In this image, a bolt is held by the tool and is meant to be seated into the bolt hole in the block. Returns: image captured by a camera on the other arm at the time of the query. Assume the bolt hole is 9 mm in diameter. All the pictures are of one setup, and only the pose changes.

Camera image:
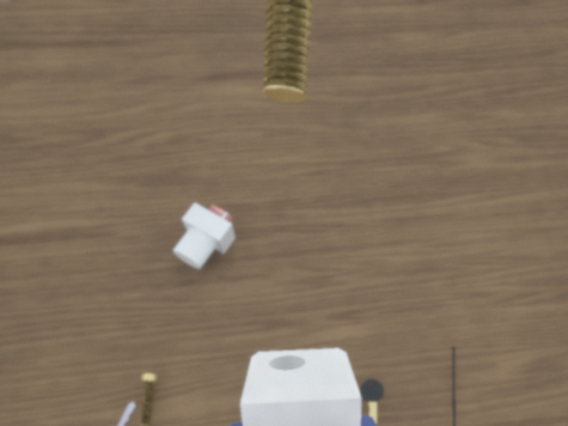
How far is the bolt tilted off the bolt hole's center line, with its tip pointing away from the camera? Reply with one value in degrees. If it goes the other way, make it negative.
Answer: -4
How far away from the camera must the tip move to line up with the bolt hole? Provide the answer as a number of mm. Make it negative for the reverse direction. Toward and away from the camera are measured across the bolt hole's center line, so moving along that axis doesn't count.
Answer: 6.1
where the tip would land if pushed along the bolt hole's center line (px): (298, 372)

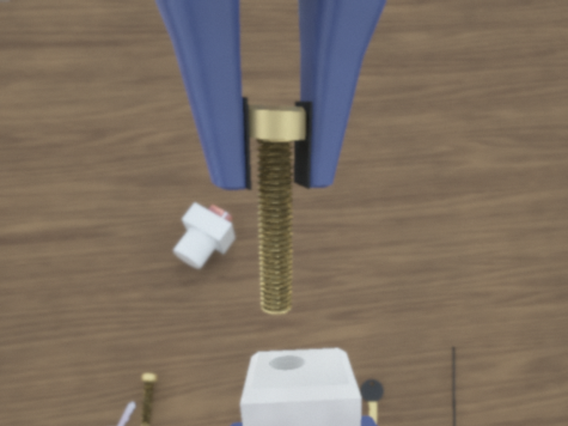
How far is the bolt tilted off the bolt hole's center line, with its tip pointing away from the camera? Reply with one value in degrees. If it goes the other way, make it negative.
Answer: 9
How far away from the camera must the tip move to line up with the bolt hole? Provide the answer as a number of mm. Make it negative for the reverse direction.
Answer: -8.0
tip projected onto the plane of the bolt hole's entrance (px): (279, 351)

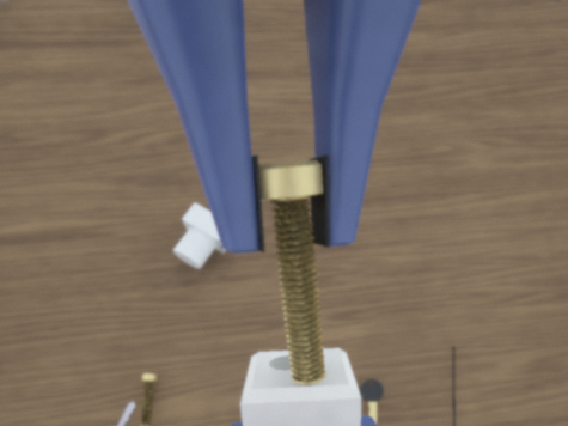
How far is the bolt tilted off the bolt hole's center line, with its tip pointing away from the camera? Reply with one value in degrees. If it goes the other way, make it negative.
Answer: 1
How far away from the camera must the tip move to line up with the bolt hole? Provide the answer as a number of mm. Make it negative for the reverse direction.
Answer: 9.8
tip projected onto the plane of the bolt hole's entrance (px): (308, 378)

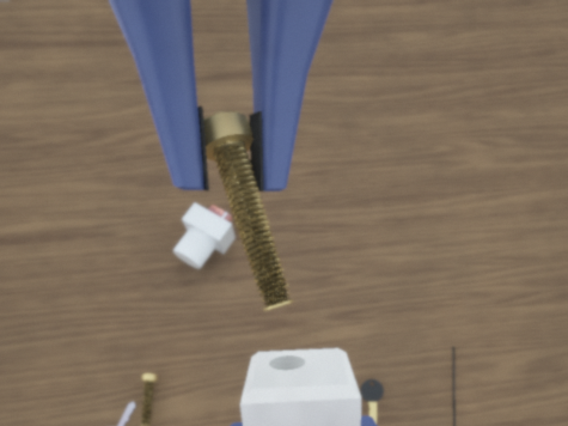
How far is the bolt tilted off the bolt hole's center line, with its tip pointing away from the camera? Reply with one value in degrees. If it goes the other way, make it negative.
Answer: -16
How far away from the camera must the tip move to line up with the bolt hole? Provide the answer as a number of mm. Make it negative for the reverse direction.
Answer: -3.9
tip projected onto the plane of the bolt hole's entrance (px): (282, 356)

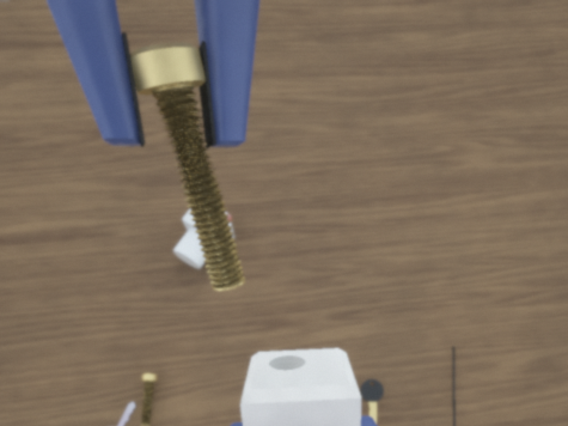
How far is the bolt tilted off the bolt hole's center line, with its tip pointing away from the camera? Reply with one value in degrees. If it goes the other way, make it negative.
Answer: 6
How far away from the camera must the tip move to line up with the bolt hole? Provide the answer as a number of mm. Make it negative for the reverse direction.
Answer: -2.4
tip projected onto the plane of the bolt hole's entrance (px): (238, 362)
